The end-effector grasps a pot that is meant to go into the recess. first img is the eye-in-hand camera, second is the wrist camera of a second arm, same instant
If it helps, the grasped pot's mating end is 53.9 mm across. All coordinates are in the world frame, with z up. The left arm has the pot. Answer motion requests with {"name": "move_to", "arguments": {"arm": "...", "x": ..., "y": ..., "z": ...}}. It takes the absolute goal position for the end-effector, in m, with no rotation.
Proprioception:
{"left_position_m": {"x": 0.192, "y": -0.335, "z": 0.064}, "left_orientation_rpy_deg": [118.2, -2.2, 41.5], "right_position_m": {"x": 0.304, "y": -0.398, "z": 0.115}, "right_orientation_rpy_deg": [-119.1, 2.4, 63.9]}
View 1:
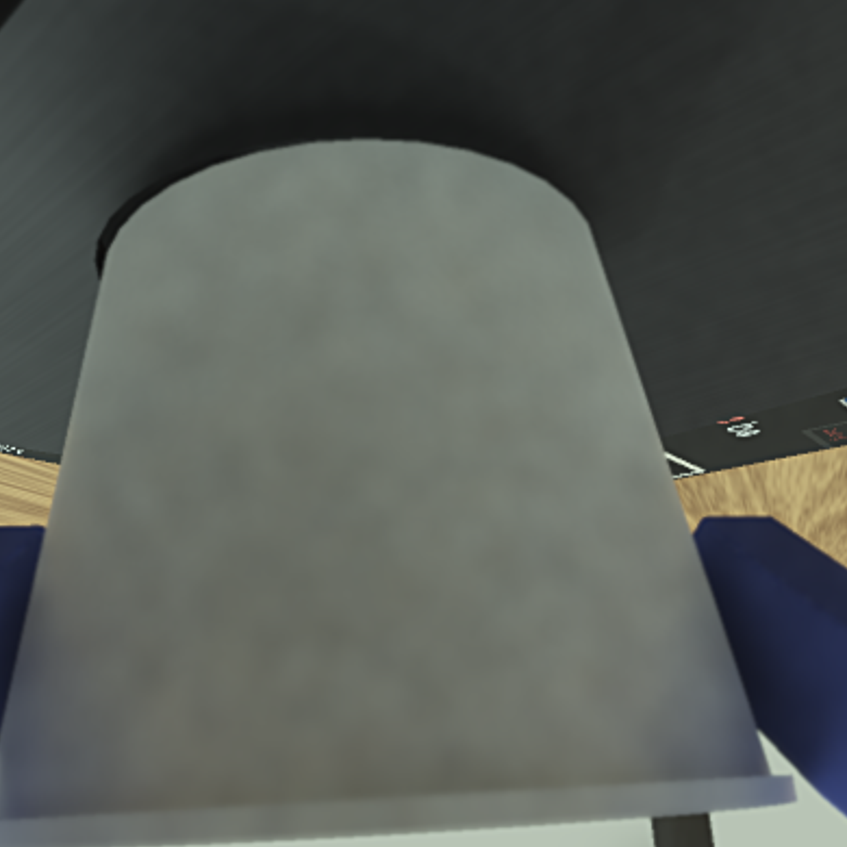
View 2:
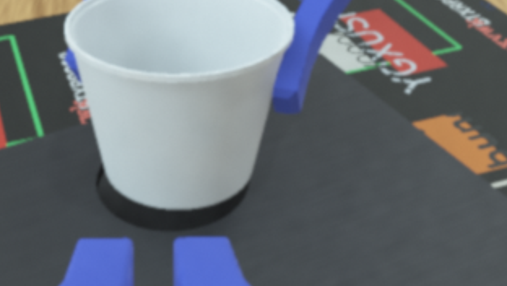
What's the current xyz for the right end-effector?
{"x": 0.304, "y": -0.398, "z": 0.115}
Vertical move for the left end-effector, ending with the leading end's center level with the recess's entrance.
{"name": "move_to", "arguments": {"arm": "left", "x": 0.192, "y": -0.335, "z": 0.060}}
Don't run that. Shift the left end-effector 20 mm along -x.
{"name": "move_to", "arguments": {"arm": "left", "x": 0.172, "y": -0.335, "z": 0.064}}
